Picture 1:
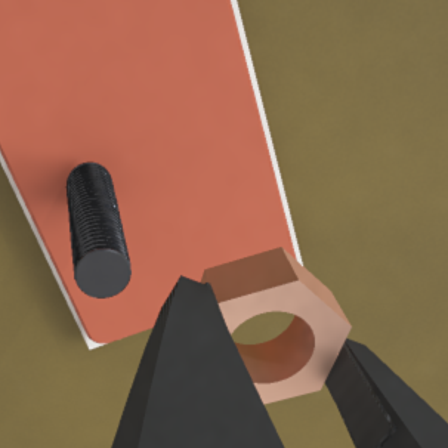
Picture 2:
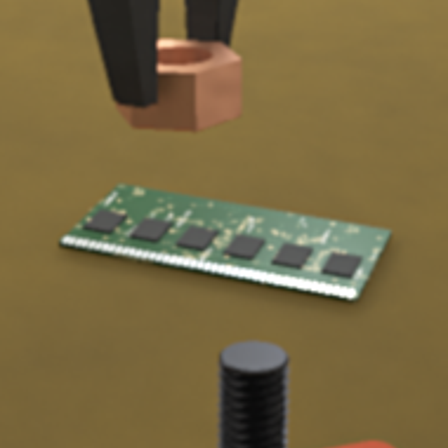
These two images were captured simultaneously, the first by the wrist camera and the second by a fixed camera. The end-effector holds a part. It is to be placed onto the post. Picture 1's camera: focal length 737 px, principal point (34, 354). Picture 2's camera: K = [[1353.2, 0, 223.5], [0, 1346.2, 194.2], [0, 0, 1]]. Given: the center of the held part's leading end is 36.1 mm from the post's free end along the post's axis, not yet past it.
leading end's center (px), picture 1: (254, 310)
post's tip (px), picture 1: (103, 275)
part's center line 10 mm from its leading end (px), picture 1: (269, 347)
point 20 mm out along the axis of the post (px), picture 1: (111, 329)
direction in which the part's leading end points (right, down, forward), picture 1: [0.04, -0.57, 0.82]
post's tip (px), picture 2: (253, 355)
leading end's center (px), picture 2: (178, 113)
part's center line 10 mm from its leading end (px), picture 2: (176, 56)
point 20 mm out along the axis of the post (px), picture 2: (255, 243)
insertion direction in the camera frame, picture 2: [-0.01, 0.94, 0.33]
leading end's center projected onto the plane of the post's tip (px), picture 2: (179, 305)
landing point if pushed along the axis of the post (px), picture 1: (209, 210)
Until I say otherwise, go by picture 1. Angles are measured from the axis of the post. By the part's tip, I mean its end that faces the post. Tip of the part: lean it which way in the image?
Left
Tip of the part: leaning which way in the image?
Right
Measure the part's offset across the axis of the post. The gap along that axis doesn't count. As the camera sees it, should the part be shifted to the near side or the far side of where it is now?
the far side
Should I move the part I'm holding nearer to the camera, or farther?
I should move it farther.
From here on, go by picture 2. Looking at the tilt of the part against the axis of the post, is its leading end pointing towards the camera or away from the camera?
away
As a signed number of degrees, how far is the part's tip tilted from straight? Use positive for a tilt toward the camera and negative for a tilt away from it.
-2.3°
